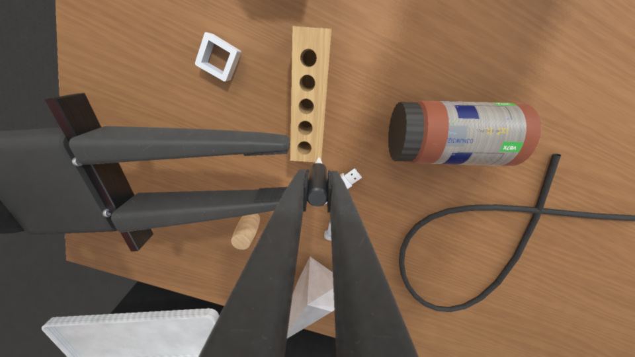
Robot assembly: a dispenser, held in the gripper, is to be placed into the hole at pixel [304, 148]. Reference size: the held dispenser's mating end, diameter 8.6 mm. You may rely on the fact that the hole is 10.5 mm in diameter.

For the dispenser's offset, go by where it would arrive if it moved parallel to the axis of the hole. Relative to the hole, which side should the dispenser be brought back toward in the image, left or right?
Left

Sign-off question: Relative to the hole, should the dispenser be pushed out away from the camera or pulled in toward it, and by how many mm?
In toward the camera, 6.7 mm

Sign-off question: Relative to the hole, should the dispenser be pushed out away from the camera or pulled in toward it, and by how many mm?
In toward the camera, 6.7 mm
